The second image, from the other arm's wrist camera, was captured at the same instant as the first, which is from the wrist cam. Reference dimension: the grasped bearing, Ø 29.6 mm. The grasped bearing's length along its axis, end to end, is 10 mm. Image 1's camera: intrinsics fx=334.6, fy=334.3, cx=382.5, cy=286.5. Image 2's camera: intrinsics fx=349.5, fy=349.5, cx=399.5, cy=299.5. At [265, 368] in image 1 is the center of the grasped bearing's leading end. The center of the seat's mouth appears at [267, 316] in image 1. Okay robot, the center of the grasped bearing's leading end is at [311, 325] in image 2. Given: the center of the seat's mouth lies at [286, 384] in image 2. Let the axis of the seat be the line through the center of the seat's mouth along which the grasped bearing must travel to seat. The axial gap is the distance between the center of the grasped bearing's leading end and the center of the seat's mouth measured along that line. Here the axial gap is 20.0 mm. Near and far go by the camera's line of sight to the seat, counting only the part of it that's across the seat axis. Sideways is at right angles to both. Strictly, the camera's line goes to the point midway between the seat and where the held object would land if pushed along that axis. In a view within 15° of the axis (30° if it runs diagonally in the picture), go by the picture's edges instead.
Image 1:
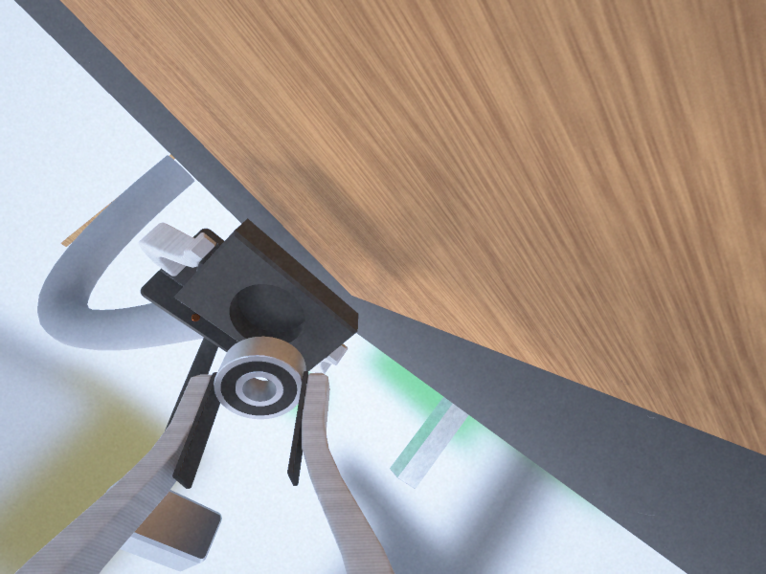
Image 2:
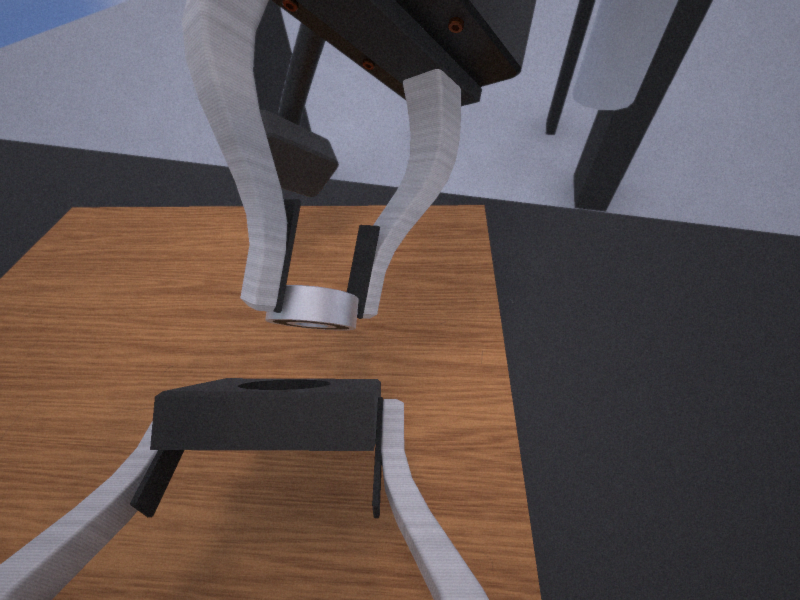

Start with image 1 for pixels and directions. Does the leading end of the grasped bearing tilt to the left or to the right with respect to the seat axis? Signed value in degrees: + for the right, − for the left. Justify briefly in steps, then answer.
Leading end at [265, 368]
10 mm back along its center line: [259, 388]
If it were straight, that would be at [257, 388]
The difference has a component of 2.4 px to the right
At about 2.99 px/mm, that's 2.4 / 2.99 = 0.8 mm
Its back end leans asin(0.8 / 10) = 5° that way, so its leading end points to the left
=> -5
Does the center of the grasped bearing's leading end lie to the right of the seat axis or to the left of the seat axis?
right
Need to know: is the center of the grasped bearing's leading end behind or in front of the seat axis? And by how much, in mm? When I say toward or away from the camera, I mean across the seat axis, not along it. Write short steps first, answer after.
Image 1: leading end at [265, 368], seat at [267, 316]
Image 2: leading end at [311, 325], seat at [286, 384]
Let g be the gap along the axis, d the offset away from image 1's camera, and s the offset to the right in image 1
s ≈ 7.2 mm
In image 1 it looks 17.7 mm out along the axis: 0.59 g + 0.81 d - 0.03 s = 17.7
In image 2 it looks 19.1 mm out along the axis: 0.99 g - 0.11 d = 19.1
Solving: g = 20.1 mm, d = 7.5 mm
=> behind, 7.5 mm
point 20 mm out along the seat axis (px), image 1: [252, 347]
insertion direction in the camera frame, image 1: [-0.04, -0.46, 0.89]
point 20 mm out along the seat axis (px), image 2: [288, 325]
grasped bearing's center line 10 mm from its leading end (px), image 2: [315, 296]
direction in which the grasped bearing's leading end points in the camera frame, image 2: [-0.07, 0.98, -0.18]
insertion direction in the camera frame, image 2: [-0.01, 0.99, -0.12]
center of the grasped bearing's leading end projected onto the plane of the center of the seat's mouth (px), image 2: [309, 386]
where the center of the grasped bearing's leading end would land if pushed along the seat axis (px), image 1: [278, 336]
